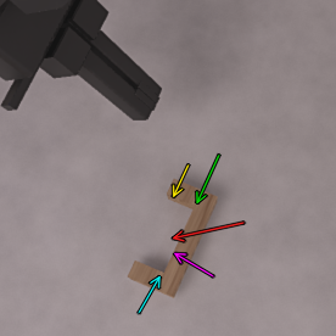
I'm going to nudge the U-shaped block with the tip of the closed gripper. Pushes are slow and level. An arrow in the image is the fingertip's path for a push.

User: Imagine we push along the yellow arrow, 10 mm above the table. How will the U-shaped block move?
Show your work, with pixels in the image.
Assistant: The push goes from [188, 164] to [173, 196].
In the image, it goes mostly down.
The center of mass is at [179, 240].
The push's line passes left of the center of mass.
Pushing down, left of the center of mass, turns it counterclockwise.
Answer: It slides, and turns counterclockwise by about 10° (seen from above).
